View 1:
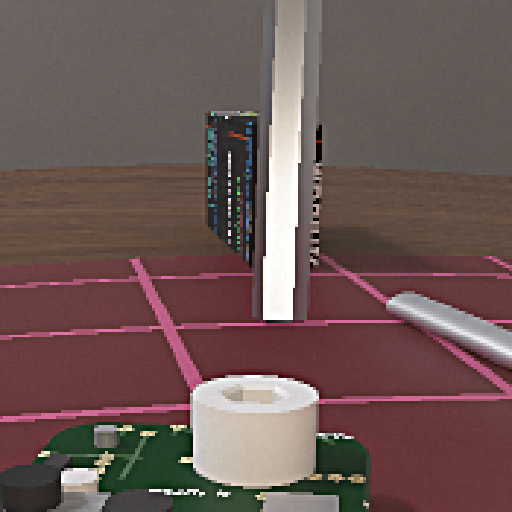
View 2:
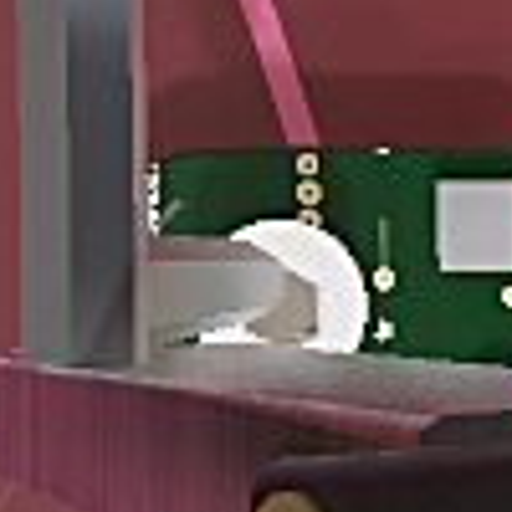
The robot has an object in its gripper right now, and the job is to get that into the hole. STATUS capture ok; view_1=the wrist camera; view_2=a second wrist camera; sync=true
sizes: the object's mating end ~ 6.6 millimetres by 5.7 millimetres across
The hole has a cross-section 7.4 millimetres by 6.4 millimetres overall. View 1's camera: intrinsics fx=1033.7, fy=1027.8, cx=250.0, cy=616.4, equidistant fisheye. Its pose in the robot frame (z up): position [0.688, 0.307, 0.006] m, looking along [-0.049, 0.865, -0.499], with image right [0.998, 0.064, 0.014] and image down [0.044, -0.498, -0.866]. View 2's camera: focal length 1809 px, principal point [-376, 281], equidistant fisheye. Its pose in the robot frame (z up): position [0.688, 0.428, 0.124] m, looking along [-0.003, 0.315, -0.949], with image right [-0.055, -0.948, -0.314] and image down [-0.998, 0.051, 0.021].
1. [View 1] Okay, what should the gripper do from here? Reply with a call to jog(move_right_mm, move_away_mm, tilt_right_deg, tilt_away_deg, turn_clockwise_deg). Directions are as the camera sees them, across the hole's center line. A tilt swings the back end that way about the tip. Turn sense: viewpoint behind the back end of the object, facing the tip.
jog(-2.6, -2.7, -1, -9, 0)
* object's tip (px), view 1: [279, 321]
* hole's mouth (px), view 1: [255, 393]
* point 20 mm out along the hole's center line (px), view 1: [258, 224]
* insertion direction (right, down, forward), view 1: [-0.01, 0.87, 0.50]
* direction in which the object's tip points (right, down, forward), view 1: [-0.04, 0.94, 0.35]
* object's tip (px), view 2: [249, 282]
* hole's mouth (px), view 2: [280, 307]
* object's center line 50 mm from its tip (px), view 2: [119, 293]
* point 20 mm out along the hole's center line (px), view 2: [292, 317]
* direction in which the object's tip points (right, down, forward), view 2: [0.47, -0.01, 0.88]
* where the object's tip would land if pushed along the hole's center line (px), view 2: [246, 280]
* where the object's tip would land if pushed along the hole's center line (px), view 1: [277, 387]

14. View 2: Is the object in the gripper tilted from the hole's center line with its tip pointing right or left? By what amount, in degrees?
right, 9 degrees
